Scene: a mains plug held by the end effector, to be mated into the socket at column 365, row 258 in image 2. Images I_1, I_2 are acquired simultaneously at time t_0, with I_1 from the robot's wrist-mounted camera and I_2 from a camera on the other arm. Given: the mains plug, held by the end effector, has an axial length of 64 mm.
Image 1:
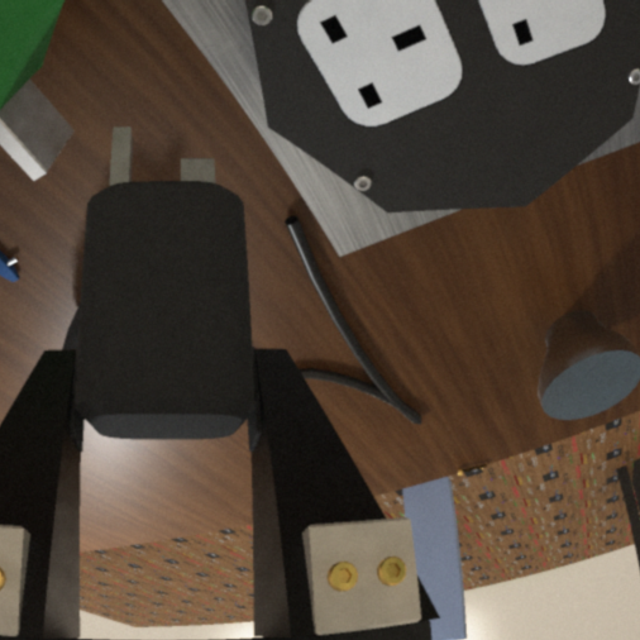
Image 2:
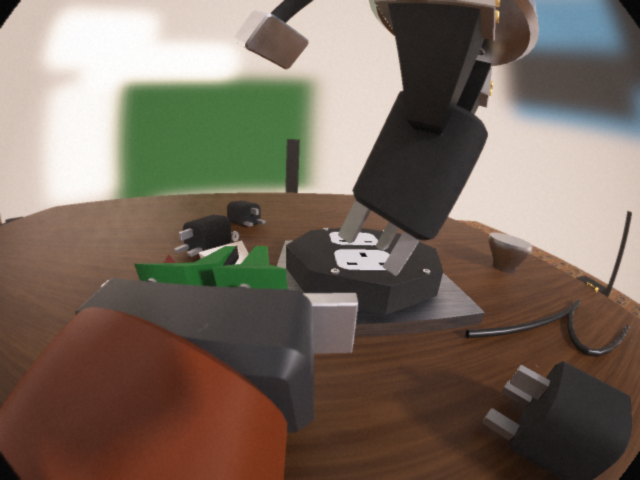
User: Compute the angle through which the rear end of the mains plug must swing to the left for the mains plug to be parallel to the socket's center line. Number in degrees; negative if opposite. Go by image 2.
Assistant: 22
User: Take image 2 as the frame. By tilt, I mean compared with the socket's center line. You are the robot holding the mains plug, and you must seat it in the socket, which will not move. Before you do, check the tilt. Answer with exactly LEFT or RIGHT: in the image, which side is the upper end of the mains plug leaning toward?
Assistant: RIGHT
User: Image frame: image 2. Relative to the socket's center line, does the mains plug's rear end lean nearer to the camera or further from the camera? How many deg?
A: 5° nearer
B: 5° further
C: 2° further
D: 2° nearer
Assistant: D
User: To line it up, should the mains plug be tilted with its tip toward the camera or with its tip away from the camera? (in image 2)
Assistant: Tilt it 2° with its tip toward the camera.
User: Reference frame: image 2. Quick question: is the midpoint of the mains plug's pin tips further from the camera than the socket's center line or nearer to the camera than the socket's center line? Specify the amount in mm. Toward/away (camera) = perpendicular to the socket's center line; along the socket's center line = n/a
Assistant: 60 mm nearer
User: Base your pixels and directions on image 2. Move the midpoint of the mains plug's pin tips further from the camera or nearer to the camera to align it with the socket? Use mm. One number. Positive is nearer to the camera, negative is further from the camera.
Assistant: -60
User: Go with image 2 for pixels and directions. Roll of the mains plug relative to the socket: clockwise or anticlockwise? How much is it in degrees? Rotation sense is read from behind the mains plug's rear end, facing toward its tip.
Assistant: 37° clockwise
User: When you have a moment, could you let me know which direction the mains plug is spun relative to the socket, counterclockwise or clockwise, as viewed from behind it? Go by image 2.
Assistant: Clockwise
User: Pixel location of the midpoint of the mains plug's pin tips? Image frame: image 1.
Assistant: (166, 161)
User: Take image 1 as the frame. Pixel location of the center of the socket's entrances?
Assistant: (384, 49)
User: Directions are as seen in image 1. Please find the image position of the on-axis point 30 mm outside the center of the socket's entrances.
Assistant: (412, 96)
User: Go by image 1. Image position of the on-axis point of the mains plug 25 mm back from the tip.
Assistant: (166, 252)
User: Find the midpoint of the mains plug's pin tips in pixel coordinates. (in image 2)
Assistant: (375, 250)
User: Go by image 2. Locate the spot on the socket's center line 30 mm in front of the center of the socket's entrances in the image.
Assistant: (369, 216)
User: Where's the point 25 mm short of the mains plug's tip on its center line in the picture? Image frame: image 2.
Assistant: (404, 199)
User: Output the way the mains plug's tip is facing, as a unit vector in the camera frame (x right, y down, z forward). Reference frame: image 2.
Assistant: [-0.40, 0.83, 0.39]
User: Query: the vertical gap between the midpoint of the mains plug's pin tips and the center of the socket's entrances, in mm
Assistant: 27
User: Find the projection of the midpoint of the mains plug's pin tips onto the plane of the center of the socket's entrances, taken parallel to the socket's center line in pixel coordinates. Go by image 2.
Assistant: (367, 305)
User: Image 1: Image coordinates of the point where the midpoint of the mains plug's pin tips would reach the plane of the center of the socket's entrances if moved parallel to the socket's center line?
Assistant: (177, 112)
